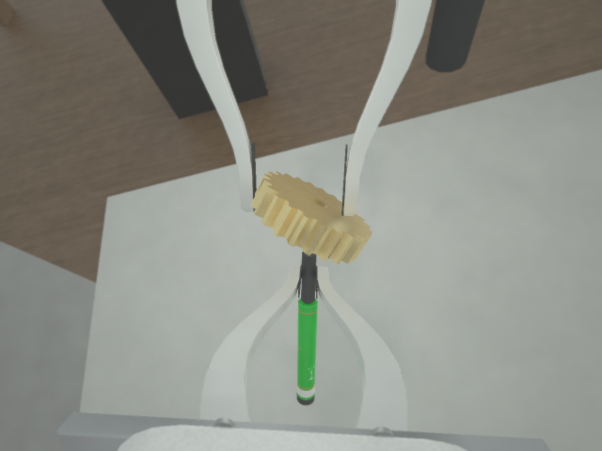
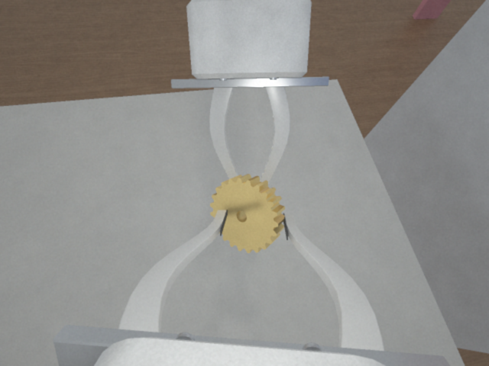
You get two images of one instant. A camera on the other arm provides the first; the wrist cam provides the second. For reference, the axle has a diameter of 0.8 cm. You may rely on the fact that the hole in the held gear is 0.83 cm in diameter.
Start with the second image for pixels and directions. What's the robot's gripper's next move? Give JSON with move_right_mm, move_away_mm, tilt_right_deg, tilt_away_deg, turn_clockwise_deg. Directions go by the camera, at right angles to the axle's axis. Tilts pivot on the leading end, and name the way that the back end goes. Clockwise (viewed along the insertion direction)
{"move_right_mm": -0.1, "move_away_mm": 19.4, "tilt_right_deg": 27, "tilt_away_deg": -2, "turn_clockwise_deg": 0}
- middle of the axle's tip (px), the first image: (309, 251)
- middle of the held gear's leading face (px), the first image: (305, 226)
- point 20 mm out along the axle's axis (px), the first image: (310, 216)
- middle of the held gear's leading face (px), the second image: (250, 210)
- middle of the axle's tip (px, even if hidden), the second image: (249, 221)
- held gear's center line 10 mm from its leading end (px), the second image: (243, 215)
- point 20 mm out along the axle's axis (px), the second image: (248, 233)
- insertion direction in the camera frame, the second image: [0.06, -0.29, 0.95]
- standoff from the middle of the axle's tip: 21.7 mm
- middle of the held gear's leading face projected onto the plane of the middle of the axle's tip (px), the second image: (251, 199)
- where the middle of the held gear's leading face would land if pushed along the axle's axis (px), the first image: (304, 268)
